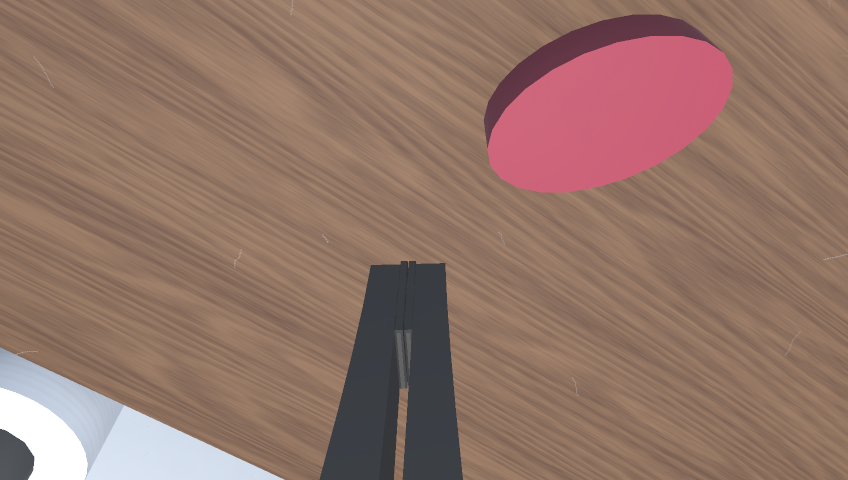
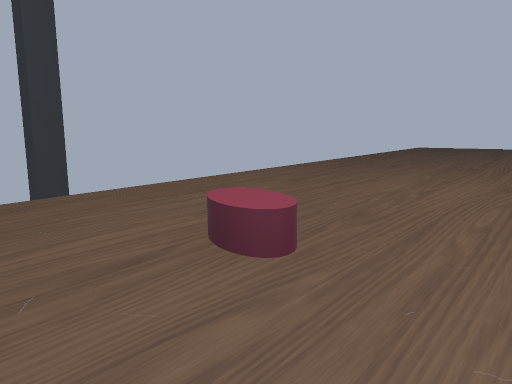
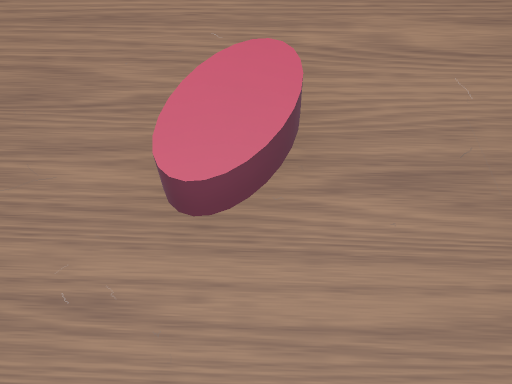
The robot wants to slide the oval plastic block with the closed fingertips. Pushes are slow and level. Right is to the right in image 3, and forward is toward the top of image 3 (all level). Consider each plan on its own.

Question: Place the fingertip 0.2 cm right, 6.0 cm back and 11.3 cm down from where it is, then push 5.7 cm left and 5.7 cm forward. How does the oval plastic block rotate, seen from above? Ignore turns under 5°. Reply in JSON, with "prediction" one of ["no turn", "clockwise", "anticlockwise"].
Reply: {"prediction": "anticlockwise"}

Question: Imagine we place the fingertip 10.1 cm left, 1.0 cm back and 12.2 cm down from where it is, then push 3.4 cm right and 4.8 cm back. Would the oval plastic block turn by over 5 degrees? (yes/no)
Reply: yes

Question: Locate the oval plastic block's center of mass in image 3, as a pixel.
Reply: (232, 123)
